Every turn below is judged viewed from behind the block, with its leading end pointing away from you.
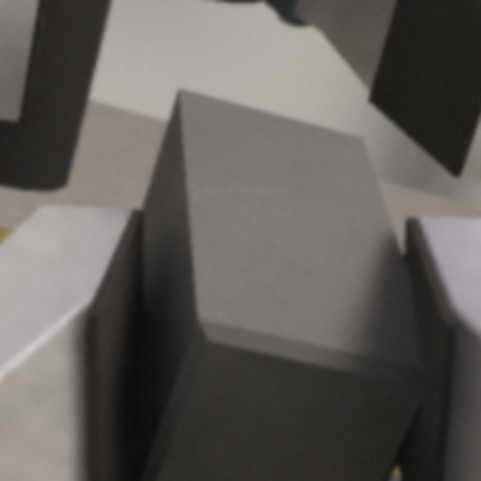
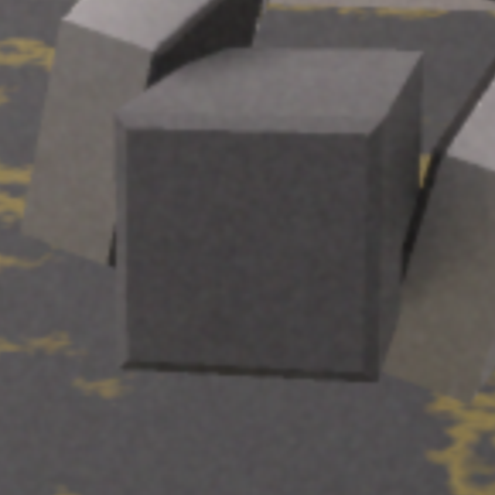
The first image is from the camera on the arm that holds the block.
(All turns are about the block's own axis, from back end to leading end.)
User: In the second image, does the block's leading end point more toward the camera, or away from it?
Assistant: toward
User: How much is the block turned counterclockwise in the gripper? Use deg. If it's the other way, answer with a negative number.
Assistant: -17.1
